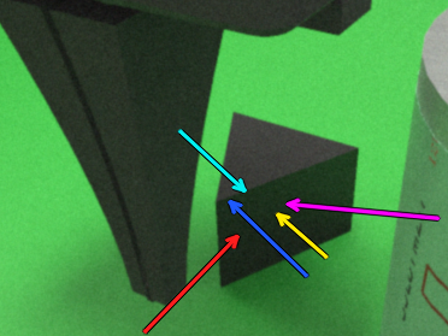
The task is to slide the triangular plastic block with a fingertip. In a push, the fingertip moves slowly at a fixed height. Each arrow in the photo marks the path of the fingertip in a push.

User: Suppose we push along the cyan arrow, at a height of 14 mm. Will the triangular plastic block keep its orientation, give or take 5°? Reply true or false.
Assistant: false
